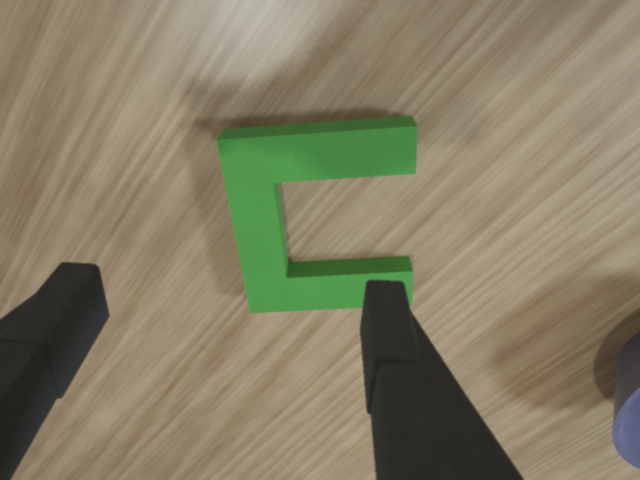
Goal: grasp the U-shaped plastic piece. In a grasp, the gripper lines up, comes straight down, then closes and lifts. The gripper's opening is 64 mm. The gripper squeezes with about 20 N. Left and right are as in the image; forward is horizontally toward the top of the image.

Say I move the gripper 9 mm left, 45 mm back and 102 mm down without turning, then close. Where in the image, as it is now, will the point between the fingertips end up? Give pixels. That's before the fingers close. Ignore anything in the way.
(259, 238)

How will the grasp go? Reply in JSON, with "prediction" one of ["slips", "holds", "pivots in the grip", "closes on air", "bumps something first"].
{"prediction": "holds"}

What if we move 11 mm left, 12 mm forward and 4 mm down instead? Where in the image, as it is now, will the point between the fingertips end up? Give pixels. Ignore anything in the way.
(188, 248)

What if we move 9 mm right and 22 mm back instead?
(273, 363)

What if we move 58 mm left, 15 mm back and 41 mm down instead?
(87, 257)

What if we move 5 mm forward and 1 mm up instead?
(232, 284)
